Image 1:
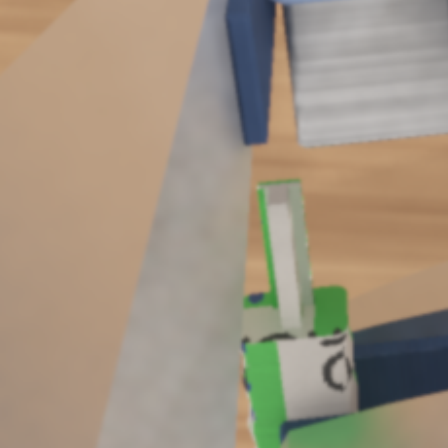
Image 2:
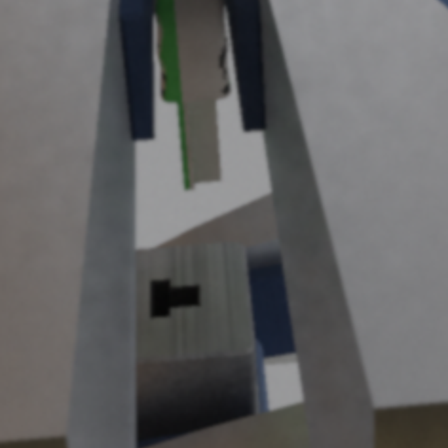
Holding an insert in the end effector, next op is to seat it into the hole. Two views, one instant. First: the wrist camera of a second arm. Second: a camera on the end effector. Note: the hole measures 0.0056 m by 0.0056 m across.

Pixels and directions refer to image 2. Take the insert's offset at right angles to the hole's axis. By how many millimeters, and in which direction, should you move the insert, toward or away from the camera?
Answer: 12.0 mm toward the camera

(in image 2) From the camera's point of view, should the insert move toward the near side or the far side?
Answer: Toward the near side.

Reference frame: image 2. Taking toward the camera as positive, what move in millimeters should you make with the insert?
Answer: 12.0 mm

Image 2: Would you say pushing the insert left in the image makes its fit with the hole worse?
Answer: No

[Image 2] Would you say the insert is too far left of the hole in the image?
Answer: No

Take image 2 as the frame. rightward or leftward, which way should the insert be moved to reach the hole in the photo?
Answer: leftward
